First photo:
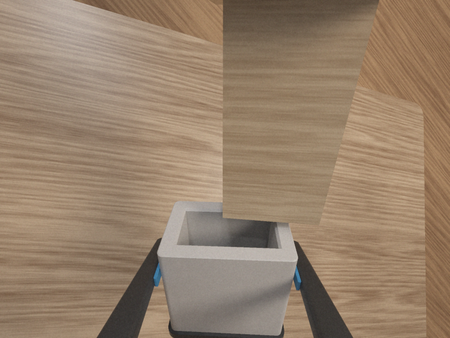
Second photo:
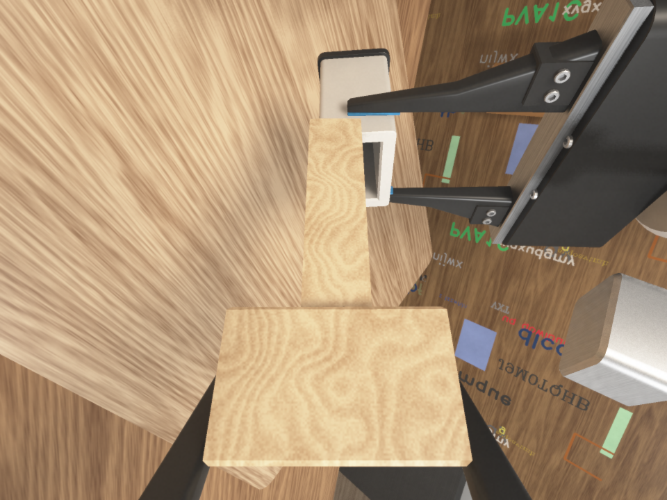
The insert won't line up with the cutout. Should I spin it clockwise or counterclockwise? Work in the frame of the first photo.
Spin it 4° counterclockwise.
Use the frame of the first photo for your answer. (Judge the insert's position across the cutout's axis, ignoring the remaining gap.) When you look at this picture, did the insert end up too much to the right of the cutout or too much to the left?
right
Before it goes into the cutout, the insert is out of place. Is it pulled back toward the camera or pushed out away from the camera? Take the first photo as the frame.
Pushed out
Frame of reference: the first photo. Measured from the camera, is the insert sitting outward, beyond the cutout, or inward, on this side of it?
Outward
